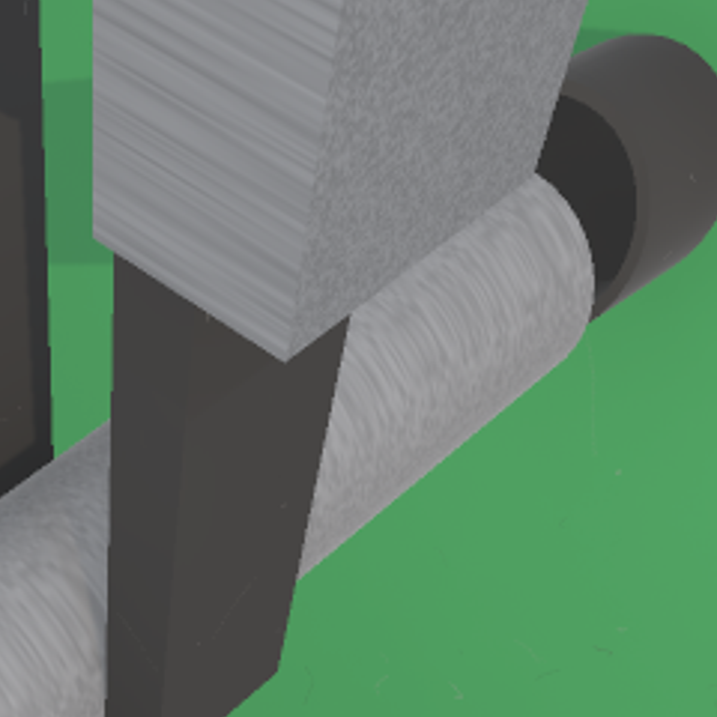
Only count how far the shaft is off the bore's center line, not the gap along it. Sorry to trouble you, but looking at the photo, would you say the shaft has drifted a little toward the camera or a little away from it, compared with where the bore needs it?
away

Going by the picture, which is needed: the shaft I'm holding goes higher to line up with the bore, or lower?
higher

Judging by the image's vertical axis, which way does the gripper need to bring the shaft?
Up

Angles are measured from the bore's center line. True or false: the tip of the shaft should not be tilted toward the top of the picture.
True

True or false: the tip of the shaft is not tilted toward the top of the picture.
False

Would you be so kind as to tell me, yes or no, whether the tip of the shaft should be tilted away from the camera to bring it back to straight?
Yes

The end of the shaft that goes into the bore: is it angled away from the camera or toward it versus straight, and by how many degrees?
Toward the camera, 11°
